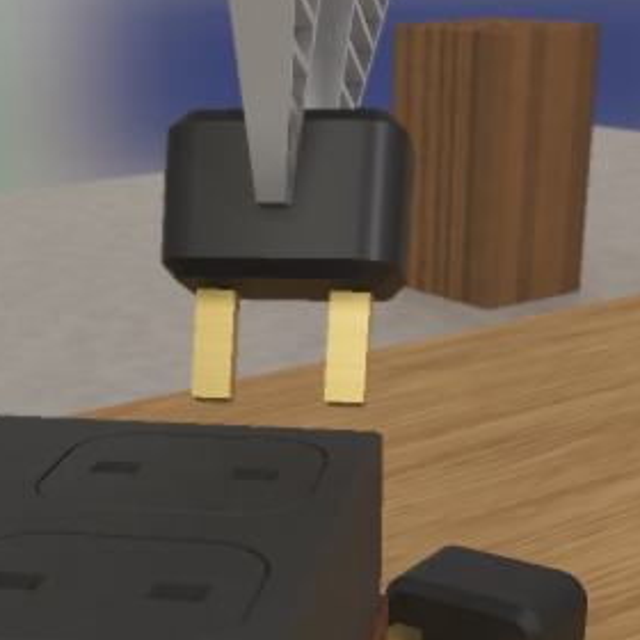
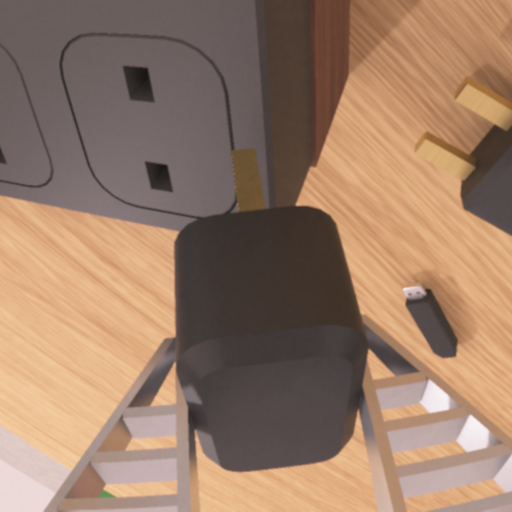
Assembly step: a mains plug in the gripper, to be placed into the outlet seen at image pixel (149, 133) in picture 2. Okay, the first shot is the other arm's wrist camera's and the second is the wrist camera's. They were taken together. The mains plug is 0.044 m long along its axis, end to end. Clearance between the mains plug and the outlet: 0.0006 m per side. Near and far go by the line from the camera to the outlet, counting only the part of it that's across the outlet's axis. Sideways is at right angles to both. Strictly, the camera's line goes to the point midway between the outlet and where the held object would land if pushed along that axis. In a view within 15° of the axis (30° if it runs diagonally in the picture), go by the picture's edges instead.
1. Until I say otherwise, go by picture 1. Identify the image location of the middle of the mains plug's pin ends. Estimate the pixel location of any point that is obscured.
x=278, y=404
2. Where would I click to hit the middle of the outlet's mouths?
x=184, y=470
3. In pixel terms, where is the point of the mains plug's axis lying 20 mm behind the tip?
x=285, y=278
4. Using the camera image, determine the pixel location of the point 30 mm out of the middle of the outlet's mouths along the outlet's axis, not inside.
x=173, y=271
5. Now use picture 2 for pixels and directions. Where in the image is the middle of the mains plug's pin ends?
x=248, y=208
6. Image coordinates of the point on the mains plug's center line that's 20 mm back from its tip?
x=260, y=293
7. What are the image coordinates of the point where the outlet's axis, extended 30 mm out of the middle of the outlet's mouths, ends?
x=70, y=247
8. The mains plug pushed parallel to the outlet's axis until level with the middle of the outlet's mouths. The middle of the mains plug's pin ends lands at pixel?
x=256, y=191
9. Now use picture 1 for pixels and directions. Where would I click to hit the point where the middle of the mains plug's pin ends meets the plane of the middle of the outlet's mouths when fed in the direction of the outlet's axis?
x=279, y=431
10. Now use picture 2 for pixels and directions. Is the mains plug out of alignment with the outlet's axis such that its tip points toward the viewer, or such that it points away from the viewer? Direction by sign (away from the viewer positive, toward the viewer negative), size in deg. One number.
12
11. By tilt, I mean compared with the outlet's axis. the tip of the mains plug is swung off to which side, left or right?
left
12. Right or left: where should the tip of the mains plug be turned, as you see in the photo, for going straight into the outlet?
right
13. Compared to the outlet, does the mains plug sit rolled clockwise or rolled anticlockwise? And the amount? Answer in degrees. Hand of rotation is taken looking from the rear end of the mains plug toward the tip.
0°
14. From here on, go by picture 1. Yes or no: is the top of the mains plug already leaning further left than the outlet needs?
no
